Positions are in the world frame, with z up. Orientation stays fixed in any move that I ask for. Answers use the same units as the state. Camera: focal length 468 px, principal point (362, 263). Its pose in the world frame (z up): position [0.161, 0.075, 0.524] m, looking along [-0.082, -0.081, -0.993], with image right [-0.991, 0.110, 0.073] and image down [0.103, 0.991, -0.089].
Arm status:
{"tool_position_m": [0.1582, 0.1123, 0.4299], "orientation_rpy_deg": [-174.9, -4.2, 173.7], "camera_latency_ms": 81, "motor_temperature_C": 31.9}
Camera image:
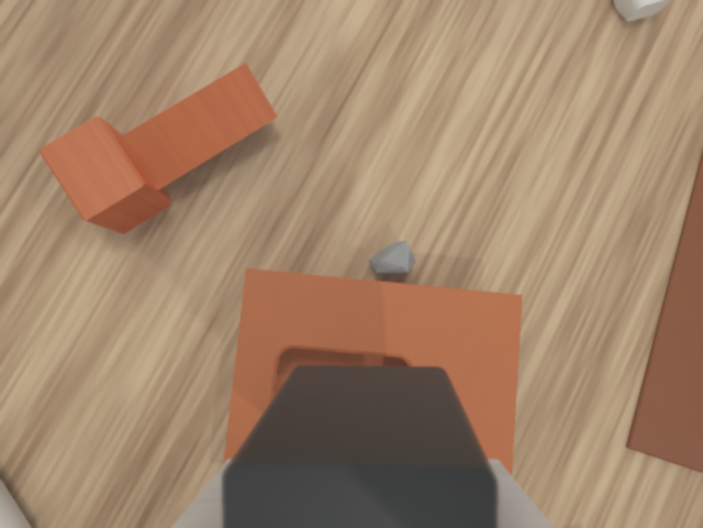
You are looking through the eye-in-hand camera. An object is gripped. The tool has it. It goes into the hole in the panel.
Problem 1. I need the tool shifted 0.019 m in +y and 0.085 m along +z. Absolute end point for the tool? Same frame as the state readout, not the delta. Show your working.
Now at [0.1582, 0.1123, 0.4299]
Move by [0.0000, 0.0190, 0.0850]
x: 0.1582 + 0.0000 = 0.1582
y: 0.1123 + 0.0190 = 0.1313
z: 0.4299 + 0.0850 = 0.5149
So: [0.1582, 0.1313, 0.5149]
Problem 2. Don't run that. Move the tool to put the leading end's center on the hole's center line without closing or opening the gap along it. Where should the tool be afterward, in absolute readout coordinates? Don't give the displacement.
[0.1646, 0.1145, 0.4299]
